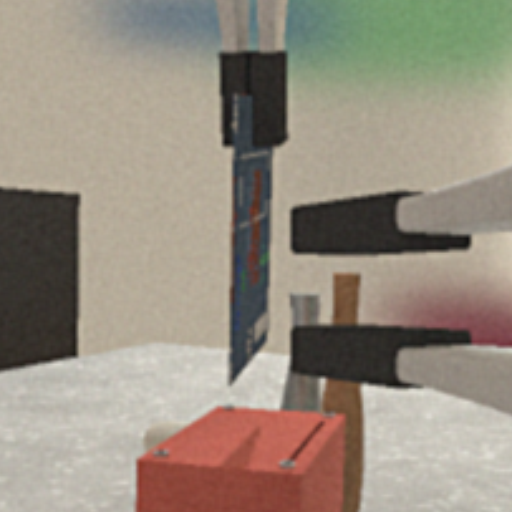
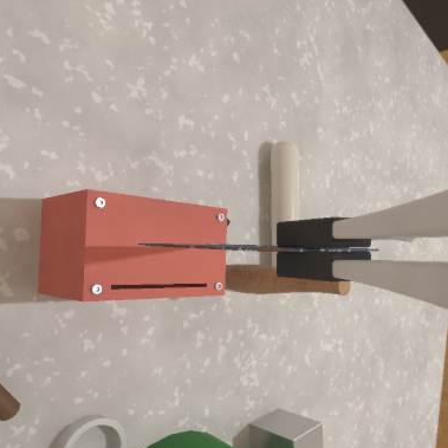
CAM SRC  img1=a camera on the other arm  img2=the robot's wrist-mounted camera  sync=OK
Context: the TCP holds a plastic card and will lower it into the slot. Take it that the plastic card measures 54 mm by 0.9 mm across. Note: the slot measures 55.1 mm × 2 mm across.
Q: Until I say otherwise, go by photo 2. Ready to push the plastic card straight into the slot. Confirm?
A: Not yet. Swing the plastic card's tail end 2° up in the image and 7° away from the camera, pivoting on its tip. Roll it 2° clockwise, as seen from its tail end. Move the plastic card 20.6 mm down in the image. Then push it straight in.
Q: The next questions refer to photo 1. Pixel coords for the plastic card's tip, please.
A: (249, 361)
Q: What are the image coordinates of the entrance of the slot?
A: (308, 439)
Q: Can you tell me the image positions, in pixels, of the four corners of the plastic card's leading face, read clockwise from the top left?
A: (264, 342), (266, 342), (232, 384), (229, 384)
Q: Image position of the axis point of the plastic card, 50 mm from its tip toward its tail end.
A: (253, 211)
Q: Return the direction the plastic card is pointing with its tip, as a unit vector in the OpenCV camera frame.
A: [-0.03, 0.98, 0.20]
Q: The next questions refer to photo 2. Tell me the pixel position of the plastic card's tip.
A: (193, 244)
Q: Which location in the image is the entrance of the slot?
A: (163, 286)
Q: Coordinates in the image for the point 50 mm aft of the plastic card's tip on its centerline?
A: (257, 247)
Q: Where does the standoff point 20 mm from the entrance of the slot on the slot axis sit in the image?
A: (186, 288)
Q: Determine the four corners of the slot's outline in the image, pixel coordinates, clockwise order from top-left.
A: (111, 285), (206, 283), (206, 287), (111, 289)
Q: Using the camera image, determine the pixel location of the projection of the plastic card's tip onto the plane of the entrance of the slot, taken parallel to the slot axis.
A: (164, 245)
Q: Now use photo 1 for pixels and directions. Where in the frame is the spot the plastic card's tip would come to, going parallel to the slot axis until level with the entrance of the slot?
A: (247, 434)
